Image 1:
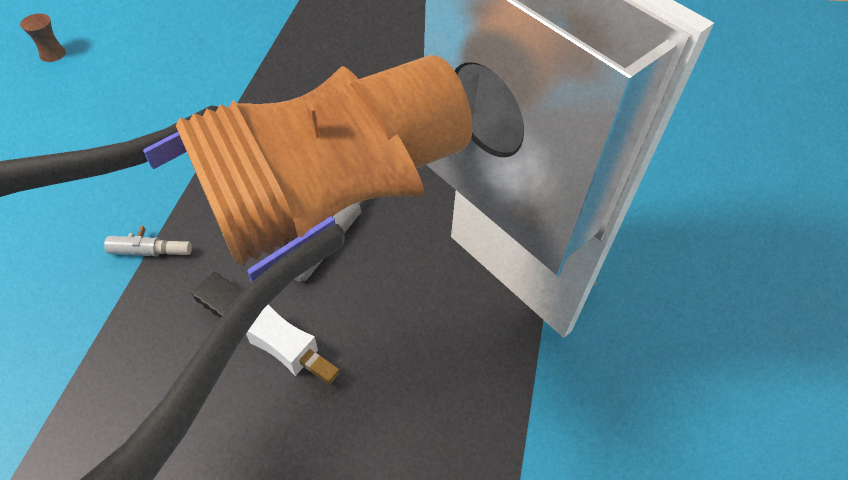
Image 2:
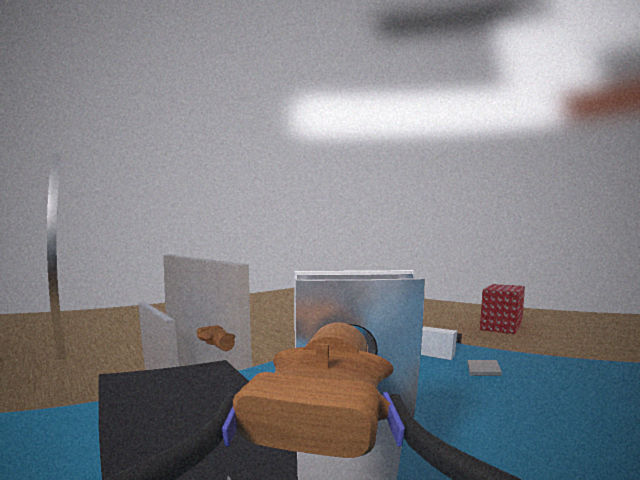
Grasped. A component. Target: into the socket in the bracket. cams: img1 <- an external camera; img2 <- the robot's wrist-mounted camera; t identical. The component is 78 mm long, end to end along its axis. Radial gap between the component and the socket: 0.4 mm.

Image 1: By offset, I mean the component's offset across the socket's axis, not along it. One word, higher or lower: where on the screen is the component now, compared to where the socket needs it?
higher
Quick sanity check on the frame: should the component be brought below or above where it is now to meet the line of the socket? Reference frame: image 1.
Below
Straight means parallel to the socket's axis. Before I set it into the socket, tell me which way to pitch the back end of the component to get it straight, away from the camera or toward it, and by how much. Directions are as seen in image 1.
Toward the camera by 9°
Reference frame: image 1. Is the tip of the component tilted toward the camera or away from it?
toward
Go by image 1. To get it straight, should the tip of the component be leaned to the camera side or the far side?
Lean it 9° to the far side.
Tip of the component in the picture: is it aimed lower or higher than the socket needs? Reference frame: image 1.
lower
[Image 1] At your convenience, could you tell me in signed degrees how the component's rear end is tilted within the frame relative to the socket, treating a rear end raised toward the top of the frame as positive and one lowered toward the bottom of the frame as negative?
+10°
